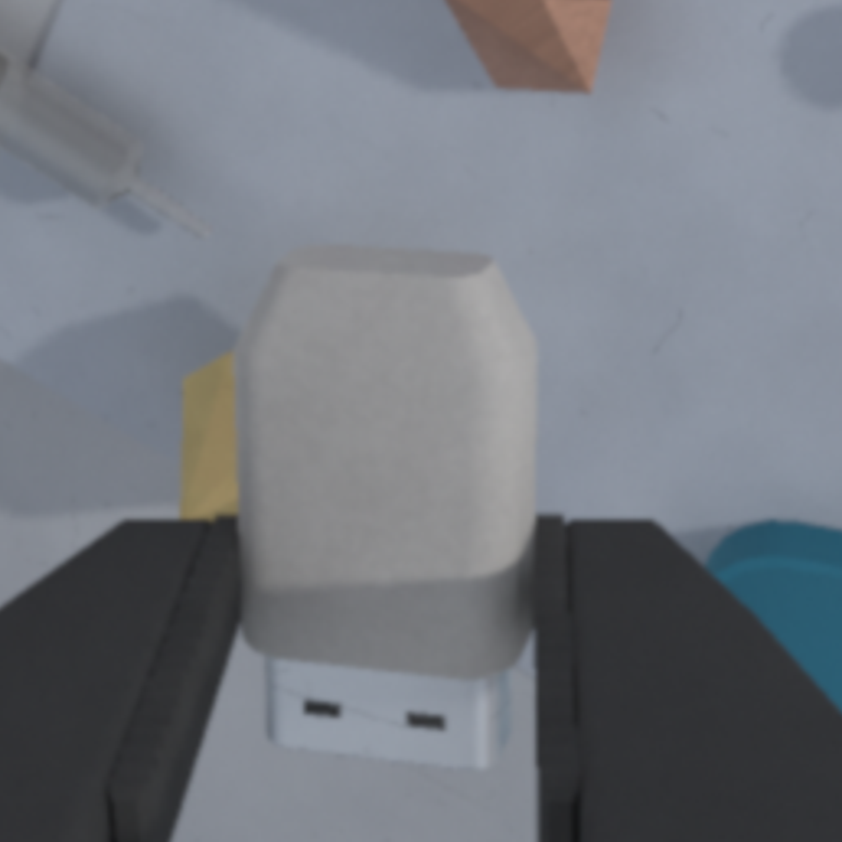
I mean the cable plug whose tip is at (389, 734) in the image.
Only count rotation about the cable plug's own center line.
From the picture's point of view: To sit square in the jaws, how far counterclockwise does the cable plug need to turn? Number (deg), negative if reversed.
12
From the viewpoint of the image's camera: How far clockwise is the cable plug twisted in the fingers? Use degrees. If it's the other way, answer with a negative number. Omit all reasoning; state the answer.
12
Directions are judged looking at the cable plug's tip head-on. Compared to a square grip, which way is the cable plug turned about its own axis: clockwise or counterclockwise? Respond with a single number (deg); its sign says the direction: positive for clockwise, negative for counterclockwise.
-12
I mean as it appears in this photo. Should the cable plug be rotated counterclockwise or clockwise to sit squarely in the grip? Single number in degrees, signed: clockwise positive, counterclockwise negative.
-12
